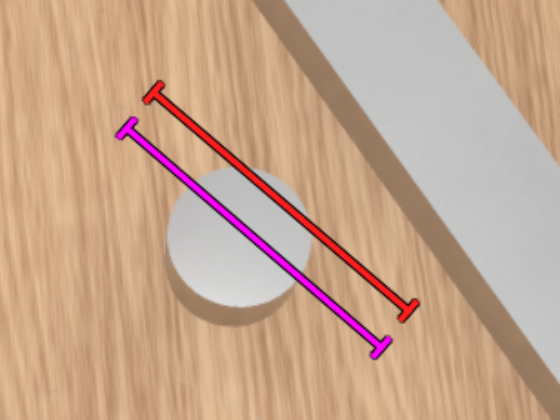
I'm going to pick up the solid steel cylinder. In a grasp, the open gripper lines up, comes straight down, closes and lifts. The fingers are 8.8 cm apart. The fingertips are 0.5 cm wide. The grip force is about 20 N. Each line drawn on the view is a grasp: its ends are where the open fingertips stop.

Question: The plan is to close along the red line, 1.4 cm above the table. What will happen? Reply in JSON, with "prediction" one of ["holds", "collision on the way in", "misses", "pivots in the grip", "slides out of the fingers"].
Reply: {"prediction": "slides out of the fingers"}
